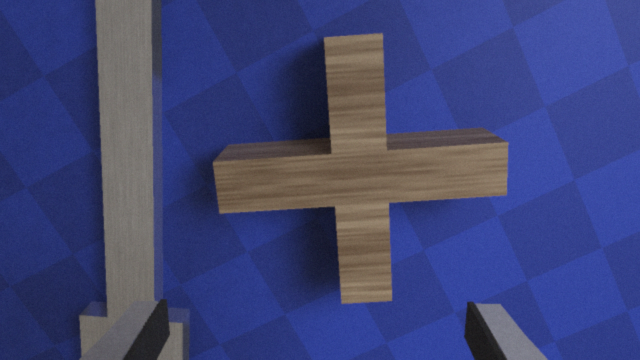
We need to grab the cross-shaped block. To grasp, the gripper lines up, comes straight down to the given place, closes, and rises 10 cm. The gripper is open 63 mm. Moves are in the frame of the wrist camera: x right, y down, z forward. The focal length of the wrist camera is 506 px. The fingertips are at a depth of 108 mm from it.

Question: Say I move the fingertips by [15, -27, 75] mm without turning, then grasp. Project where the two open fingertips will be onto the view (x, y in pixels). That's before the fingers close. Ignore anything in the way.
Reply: [272, 184] and [447, 185]

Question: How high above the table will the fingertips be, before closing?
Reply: 24 mm

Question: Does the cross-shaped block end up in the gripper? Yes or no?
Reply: No

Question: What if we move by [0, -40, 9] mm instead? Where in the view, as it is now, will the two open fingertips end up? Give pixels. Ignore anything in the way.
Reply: [180, 134] and [453, 136]

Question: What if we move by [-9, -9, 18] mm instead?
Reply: [156, 259] and [410, 261]
